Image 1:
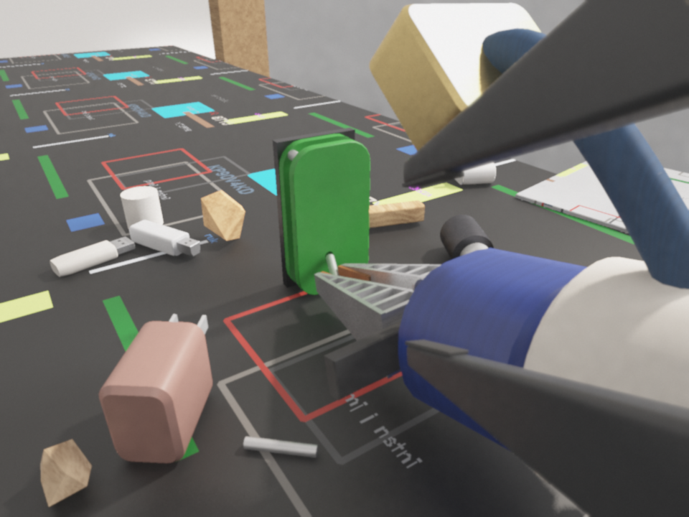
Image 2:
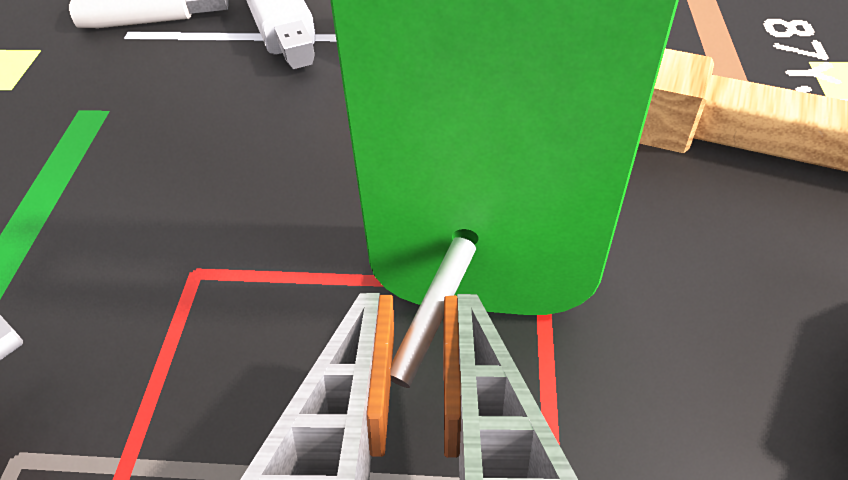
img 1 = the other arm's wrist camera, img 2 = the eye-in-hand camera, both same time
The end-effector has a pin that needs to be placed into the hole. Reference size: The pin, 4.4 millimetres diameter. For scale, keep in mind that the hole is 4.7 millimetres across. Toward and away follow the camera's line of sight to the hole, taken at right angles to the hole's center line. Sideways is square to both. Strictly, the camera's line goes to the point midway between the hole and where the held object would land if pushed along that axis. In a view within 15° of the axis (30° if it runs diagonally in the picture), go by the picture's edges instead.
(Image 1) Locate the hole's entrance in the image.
x=329, y=255

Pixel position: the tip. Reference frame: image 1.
x=329, y=257

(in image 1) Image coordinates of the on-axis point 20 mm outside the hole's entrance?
x=348, y=271

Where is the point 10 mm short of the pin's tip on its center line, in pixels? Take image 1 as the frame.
x=333, y=269

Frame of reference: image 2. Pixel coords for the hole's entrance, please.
x=465, y=237

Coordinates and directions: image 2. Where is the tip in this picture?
x=464, y=244

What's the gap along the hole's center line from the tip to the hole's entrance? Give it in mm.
1.0 mm

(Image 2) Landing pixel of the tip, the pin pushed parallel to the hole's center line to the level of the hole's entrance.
x=465, y=240

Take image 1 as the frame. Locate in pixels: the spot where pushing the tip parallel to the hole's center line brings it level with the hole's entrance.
x=329, y=256

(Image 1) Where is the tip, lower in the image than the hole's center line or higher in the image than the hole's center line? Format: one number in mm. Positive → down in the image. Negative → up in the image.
0.5

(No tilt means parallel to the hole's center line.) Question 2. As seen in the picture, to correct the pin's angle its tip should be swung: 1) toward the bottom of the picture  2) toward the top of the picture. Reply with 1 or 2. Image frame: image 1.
1

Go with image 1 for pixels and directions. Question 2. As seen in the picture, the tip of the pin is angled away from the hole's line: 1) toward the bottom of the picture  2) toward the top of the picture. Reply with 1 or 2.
2

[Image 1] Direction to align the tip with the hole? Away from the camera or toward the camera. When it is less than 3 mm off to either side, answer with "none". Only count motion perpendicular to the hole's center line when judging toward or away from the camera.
none

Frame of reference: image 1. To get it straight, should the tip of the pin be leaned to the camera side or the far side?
Lean it 3° to the camera side.

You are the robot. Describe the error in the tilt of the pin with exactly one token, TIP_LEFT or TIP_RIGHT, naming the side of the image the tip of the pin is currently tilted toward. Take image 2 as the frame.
TIP_RIGHT

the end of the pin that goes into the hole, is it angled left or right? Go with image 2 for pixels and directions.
right
